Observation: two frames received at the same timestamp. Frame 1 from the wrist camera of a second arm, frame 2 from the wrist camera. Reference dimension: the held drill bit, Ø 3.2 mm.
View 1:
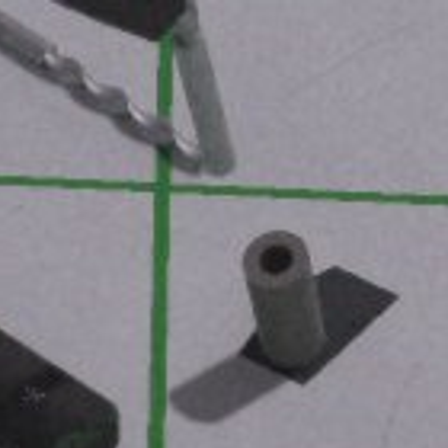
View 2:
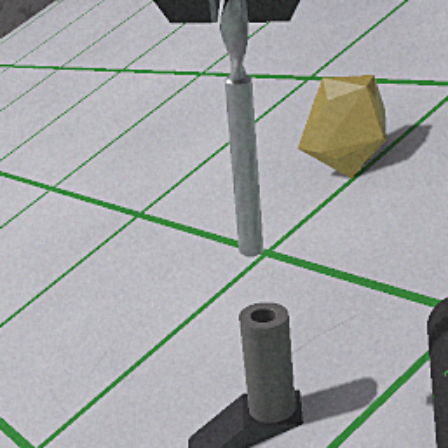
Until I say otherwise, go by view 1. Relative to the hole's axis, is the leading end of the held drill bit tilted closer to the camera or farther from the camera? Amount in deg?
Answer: Farther, 1°
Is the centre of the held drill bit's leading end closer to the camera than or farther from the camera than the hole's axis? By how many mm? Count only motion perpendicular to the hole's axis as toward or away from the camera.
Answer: Farther, 4 mm
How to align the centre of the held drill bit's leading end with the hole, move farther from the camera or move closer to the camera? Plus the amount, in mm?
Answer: Closer, 4 mm
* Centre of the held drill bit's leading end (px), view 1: [221, 165]
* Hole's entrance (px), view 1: [275, 259]
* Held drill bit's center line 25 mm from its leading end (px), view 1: [182, 19]
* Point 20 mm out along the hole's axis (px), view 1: [252, 151]
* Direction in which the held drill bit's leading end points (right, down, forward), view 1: [0.29, 0.35, 0.89]
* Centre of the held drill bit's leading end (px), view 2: [251, 252]
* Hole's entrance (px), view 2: [263, 315]
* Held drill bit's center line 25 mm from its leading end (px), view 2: [236, 56]
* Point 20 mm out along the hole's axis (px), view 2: [251, 183]
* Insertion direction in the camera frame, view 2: [0.03, 0.79, 0.61]
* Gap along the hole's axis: 13 mm
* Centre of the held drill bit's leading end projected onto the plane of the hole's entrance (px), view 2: [259, 336]
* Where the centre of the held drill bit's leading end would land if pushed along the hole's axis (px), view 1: [237, 234]
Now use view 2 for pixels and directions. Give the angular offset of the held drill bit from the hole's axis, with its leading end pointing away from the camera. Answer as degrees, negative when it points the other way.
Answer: 0
